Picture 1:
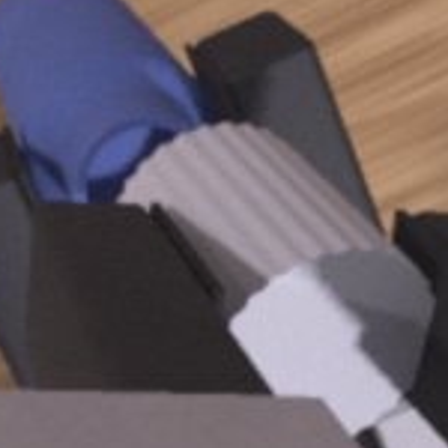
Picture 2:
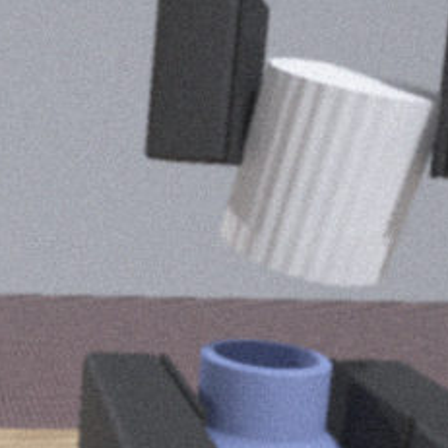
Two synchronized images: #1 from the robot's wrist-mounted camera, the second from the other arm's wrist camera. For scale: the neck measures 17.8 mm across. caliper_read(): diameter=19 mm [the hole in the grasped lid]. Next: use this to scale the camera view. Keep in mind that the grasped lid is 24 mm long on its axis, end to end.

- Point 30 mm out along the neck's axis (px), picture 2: (285, 141)
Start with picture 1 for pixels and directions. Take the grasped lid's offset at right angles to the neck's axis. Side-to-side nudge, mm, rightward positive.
-3 mm
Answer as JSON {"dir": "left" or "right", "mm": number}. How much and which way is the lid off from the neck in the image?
{"dir": "right", "mm": 3}
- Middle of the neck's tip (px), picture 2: (265, 354)
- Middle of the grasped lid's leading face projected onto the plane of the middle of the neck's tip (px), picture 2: (290, 354)
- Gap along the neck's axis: 15 mm
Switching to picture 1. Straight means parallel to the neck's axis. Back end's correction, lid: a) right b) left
b
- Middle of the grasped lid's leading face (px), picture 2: (301, 250)
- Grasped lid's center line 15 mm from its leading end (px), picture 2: (334, 147)
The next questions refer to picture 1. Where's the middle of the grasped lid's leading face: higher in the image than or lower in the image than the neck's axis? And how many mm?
2 mm higher
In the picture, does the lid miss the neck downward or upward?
It misses upward in the picture.
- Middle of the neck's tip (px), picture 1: (147, 185)
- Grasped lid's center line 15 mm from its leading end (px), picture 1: (276, 296)
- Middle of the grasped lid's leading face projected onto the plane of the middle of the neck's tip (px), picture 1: (175, 168)
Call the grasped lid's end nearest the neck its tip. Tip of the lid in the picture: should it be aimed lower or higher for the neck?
lower
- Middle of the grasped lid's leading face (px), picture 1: (208, 216)
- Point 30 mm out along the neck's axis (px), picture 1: (214, 295)
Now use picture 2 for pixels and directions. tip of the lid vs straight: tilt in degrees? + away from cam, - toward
+11°
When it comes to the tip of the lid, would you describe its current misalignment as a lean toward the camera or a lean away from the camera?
Away
